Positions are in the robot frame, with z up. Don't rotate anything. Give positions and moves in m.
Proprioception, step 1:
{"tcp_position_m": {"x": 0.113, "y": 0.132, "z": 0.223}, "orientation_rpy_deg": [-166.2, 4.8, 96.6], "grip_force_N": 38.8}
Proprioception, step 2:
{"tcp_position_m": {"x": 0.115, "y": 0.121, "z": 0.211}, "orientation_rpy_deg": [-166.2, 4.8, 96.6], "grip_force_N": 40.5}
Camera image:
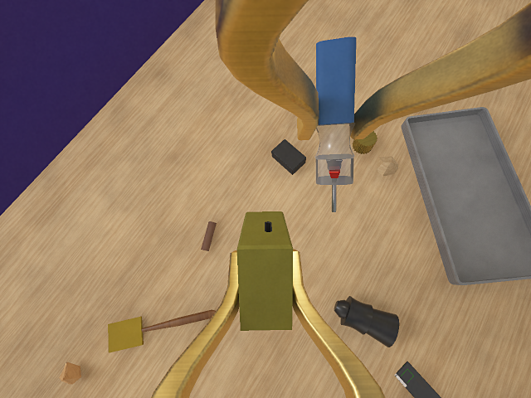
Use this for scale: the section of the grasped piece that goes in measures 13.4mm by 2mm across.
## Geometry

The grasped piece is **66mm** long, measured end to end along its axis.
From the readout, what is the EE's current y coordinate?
0.121
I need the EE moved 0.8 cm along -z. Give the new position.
{"x": 0.115, "y": 0.121, "z": 0.203}
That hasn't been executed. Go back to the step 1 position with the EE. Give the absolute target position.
{"x": 0.113, "y": 0.132, "z": 0.223}
